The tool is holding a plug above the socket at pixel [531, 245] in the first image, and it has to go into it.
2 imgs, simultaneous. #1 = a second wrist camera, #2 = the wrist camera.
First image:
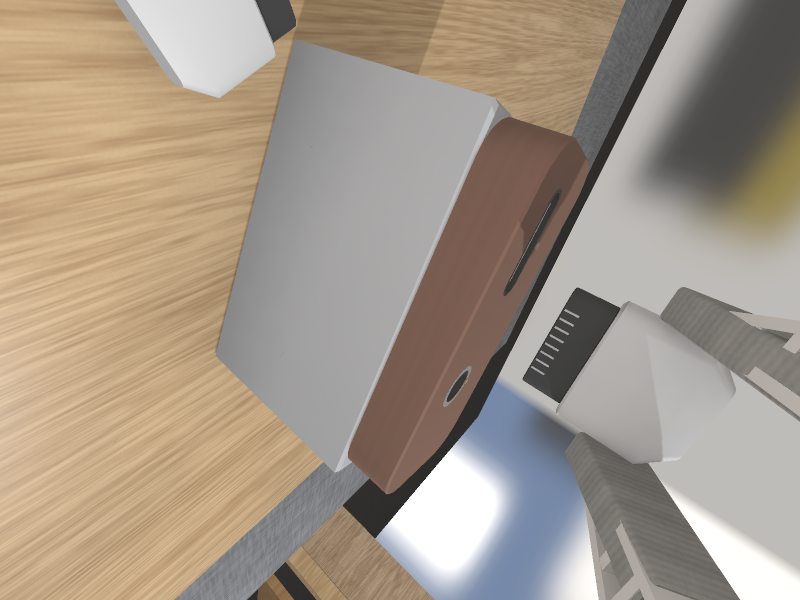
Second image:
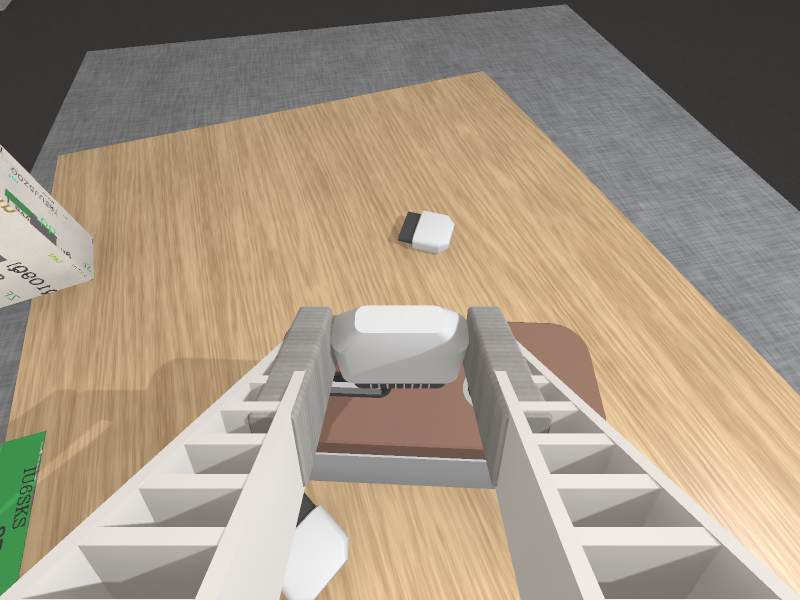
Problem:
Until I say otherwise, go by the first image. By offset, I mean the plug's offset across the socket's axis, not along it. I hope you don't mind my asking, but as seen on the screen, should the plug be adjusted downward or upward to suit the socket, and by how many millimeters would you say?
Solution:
Upward, 18 mm
